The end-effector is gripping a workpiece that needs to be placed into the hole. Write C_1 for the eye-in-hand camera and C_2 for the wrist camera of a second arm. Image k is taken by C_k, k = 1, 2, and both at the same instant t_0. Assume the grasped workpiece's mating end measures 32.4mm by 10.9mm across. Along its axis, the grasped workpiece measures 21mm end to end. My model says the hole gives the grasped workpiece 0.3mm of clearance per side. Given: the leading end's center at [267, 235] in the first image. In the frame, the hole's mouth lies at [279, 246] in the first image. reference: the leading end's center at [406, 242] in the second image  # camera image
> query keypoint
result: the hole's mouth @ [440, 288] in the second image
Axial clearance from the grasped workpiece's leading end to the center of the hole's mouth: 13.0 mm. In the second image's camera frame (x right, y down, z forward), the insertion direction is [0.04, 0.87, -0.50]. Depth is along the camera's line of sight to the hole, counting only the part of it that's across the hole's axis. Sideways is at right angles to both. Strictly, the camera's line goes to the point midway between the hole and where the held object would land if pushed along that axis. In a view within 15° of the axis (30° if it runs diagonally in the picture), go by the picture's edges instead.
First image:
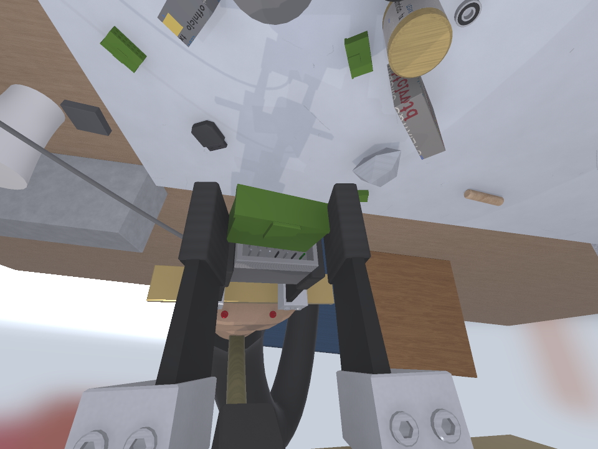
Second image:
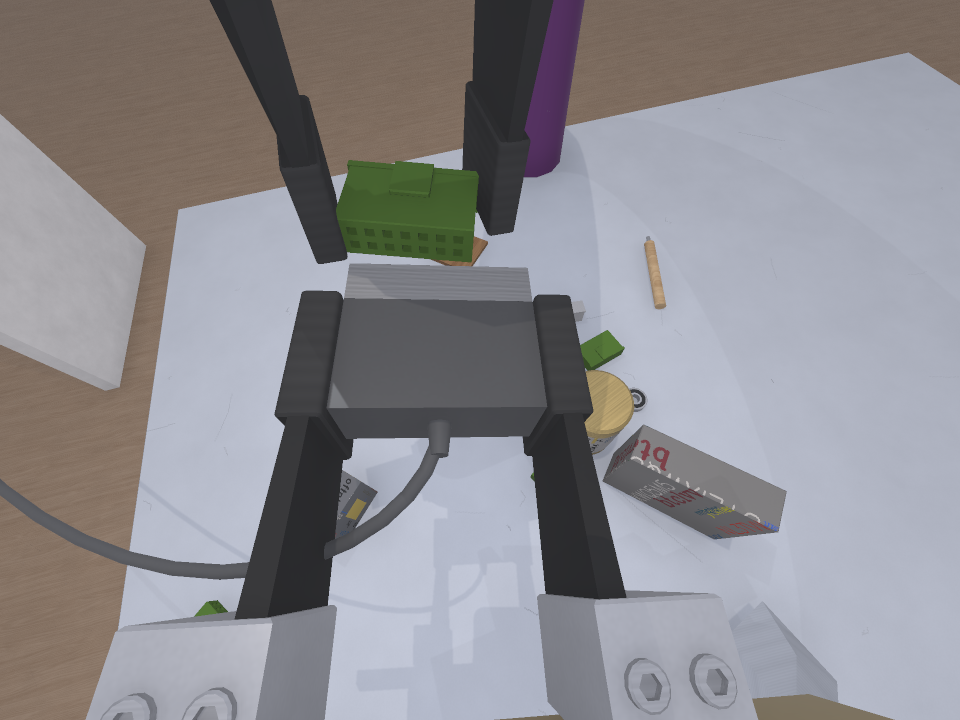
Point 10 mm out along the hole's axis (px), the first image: [285, 237]
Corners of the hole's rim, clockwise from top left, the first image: [243, 231], [311, 238], [313, 260], [242, 255]
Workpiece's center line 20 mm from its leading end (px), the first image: [285, 210]
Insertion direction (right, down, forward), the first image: [-0.32, 0.47, 0.82]
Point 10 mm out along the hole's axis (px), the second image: [440, 256]
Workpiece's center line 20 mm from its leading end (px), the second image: [416, 188]
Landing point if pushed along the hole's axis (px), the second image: [403, 283]
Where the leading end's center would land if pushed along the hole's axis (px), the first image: [261, 247]
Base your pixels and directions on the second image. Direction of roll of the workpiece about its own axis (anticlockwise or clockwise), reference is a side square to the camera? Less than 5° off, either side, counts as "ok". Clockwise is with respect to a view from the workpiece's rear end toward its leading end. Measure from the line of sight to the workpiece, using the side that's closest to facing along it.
Clockwise
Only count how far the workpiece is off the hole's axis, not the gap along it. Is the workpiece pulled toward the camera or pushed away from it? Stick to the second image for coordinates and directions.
pulled
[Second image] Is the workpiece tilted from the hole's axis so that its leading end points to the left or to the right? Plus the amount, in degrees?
Left, 5°
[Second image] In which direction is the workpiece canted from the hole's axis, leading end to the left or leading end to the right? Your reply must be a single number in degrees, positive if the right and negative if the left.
-5
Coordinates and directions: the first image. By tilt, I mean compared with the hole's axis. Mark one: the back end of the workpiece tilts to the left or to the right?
right
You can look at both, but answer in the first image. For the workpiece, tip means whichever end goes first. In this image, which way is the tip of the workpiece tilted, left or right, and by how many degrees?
Left, 4 degrees
